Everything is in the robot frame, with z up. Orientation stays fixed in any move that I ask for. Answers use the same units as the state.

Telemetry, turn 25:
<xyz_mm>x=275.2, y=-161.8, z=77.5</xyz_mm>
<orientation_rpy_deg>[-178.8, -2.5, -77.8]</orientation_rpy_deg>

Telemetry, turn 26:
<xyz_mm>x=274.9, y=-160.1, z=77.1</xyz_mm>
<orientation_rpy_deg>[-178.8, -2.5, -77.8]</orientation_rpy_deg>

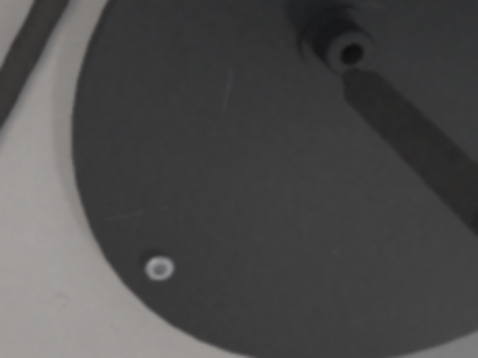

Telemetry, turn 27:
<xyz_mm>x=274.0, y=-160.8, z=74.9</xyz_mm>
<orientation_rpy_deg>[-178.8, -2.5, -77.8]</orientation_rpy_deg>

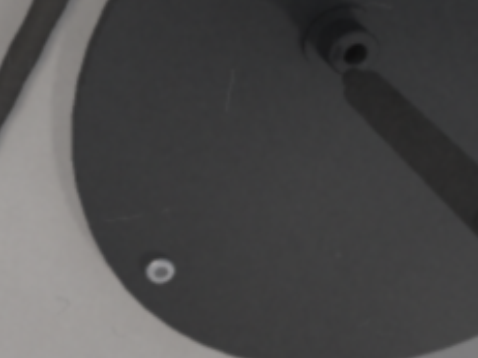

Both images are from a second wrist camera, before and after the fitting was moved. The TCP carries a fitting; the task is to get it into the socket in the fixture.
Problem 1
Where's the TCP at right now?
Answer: x=274.0, y=-160.8, z=74.9
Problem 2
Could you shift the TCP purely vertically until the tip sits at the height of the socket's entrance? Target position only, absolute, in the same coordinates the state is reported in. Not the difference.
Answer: x=274.0, y=-160.8, z=72.1
